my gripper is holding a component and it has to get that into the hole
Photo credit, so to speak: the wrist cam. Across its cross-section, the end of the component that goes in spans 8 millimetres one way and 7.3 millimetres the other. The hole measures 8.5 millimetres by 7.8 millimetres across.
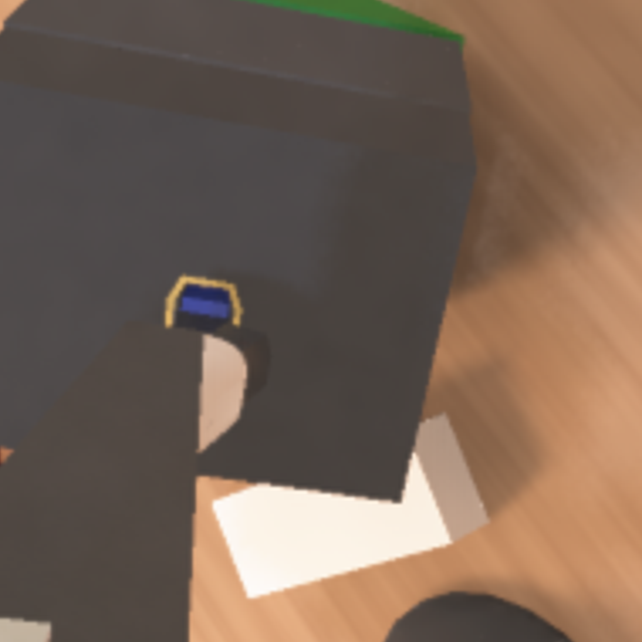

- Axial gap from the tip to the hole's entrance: 10.2 mm
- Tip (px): (243, 352)
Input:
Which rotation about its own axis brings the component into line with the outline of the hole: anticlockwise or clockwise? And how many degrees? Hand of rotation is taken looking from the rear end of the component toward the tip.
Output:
0°
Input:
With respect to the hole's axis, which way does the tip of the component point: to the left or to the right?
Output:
Right
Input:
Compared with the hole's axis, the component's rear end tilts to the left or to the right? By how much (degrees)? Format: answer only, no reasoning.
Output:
19° left
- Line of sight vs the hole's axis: 28°
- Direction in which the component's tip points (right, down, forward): [0.23, -0.27, 0.93]
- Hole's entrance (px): (204, 309)
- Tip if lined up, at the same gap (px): (194, 344)
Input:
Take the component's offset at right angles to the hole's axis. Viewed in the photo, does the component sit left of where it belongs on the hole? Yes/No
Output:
No
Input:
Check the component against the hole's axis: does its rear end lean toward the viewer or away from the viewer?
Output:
Toward
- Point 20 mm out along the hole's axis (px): (183, 381)
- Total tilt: 20°
